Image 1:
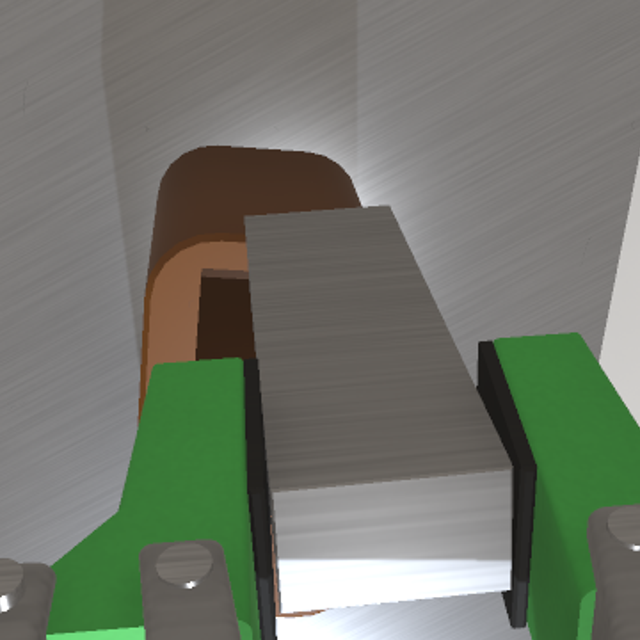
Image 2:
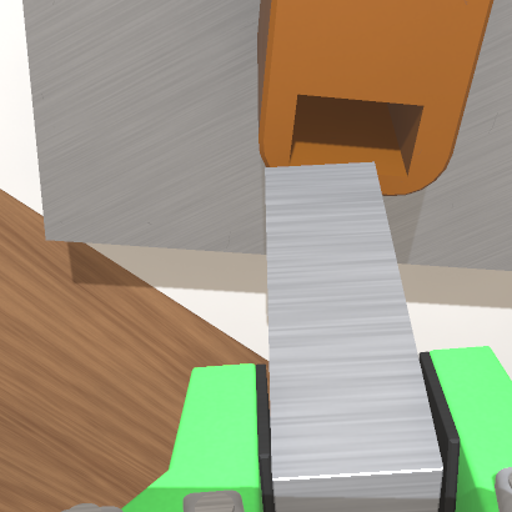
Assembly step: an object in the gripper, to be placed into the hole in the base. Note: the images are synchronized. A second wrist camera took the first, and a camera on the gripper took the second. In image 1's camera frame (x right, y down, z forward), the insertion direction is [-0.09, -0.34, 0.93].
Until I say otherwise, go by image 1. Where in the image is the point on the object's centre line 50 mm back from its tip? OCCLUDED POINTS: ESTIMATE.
[356, 396]
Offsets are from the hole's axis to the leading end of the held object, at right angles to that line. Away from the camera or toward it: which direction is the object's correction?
Away from the camera.
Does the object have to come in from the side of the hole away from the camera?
No
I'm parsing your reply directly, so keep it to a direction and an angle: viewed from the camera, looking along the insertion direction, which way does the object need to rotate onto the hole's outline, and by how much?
clockwise 9°
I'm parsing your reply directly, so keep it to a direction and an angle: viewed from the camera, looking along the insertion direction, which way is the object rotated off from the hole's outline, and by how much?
counterclockwise 9°
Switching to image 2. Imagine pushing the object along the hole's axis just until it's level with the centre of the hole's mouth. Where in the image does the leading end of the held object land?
[319, 188]
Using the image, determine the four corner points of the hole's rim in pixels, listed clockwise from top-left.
[297, 94], [424, 105], [407, 176], [288, 167]
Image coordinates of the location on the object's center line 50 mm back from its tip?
[339, 354]
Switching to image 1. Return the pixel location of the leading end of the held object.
[319, 251]
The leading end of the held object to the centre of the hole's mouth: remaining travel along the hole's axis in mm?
2 mm
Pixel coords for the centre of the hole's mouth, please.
[277, 320]
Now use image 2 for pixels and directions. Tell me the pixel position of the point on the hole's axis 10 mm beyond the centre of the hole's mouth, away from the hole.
[359, 162]
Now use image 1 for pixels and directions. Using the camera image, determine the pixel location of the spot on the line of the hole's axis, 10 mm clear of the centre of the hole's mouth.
[280, 346]
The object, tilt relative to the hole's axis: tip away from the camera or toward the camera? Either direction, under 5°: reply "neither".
neither
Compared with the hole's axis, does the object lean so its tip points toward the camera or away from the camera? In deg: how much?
0°
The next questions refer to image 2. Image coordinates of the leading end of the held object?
[320, 192]
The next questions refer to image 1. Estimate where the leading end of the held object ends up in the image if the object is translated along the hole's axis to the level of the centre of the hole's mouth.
[318, 248]
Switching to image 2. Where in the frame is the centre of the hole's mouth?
[354, 137]
